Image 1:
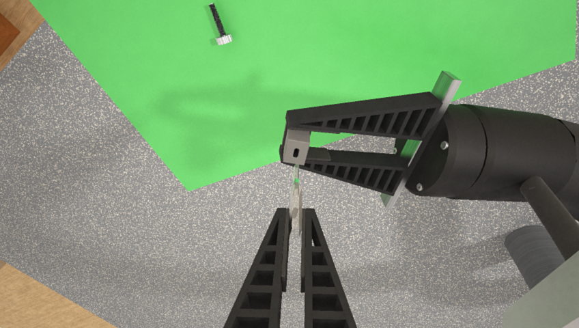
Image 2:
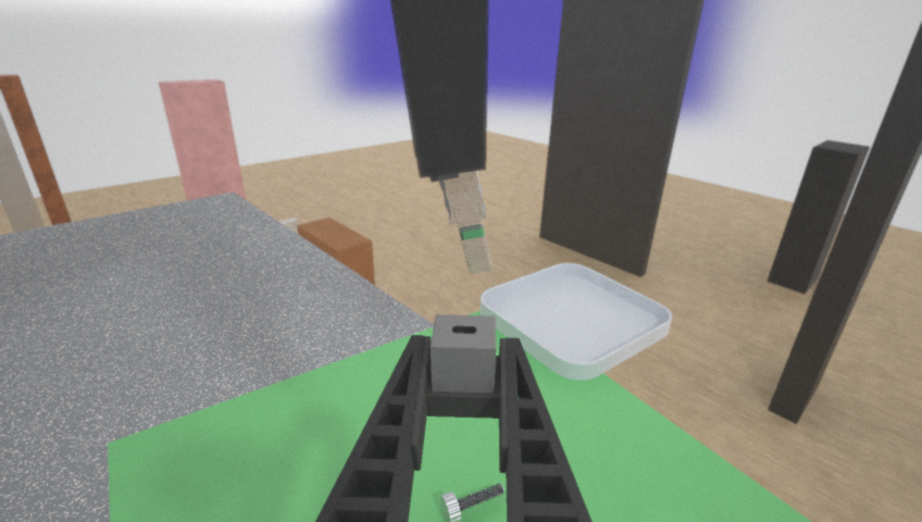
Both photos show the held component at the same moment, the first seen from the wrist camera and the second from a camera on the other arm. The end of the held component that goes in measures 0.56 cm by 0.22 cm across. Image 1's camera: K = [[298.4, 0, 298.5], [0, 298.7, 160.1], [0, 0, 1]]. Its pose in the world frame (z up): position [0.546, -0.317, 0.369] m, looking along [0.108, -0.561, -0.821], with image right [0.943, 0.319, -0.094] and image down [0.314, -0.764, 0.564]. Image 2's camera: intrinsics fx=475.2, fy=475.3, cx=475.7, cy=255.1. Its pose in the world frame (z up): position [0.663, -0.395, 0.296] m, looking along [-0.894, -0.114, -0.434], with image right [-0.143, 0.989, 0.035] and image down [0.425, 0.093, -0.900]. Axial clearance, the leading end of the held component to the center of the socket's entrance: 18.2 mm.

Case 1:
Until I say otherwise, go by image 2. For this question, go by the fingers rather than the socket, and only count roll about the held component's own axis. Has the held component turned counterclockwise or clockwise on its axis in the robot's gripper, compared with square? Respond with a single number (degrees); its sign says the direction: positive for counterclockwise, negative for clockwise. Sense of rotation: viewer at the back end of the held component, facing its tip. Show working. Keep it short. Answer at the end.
Across its tip, its midline runs from (469, 271) to (492, 268)
Square in the fingers, that would run from (469, 273) to (491, 266)
So it's rolled about 11° clockwise
Answer: -11
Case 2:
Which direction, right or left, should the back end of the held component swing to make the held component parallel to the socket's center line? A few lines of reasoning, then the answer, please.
Tip at (480, 269)
20 mm back along its center line: (463, 195)
If it were straight, that would be at (482, 192)
The difference has a component of 19.1 px left
At about 4.61 px/mm, that's 19.1 / 4.61 = 4.1 mm
Its back end leans asin(4.1 / 20) = 12° that way, so its tip points right
Answer: right
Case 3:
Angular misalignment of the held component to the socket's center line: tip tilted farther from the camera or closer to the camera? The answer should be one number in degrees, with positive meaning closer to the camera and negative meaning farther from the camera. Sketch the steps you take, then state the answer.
If it were straight, the held component would be seen about 57° from end-on
It's seen about 55° from end-on
Its back end leans 57 - 55 = 2° closer to the camera, so its tip points farther from the camera
Answer: -2
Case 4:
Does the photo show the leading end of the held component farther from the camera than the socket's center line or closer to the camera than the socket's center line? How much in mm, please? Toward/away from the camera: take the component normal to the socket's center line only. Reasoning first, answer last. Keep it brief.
Image 2: tip at (480, 269), socket at (464, 329)
Image 1: tip at (296, 167), socket at (296, 153)
Let g be the gap along the axis, d the offset away from image 2's camera, and s the offset to the right in image 2
s ≈ 3.8 mm
In image 2 it looks 14.1 mm out along the axis: 0.77 g + 0.64 d - 0.01 s = 14.1
In image 1 it looks 0.3 mm across the axis (right is positive): -0.99 d + 0.15 s = 0.3
Solving: g = 18.1 mm, d = 0.3 mm
Answer: farther, 0.3 mm
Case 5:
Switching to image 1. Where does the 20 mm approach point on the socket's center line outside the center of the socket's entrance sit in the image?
(295, 174)
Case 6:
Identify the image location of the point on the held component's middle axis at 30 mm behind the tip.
(295, 217)
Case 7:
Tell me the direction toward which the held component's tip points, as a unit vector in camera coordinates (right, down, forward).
[0.00, -0.75, 0.66]
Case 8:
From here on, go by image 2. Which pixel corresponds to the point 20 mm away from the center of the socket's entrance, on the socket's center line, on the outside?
(464, 264)
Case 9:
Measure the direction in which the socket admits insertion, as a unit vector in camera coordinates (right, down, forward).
[-0.02, 0.86, 0.51]
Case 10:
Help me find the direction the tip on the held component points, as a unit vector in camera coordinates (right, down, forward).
[0.19, 0.82, 0.54]
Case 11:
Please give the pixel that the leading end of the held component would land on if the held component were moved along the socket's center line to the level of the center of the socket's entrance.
(479, 329)
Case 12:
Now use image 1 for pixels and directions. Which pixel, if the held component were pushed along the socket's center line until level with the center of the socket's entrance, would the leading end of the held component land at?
(296, 147)
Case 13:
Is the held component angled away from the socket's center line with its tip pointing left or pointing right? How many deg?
left, 1 degree
